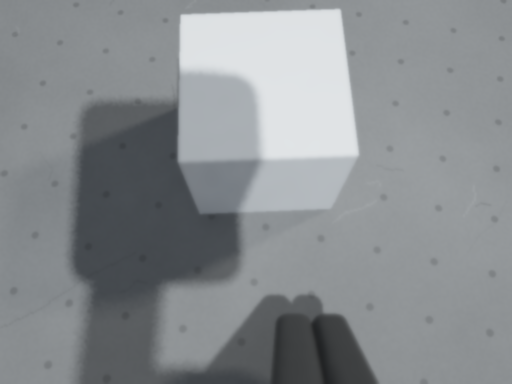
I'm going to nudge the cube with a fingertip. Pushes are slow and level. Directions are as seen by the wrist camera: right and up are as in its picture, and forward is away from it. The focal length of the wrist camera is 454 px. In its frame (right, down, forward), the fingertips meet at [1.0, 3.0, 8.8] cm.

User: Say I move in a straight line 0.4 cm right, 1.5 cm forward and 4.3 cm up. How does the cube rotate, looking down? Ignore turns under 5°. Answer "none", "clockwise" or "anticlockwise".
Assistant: anticlockwise
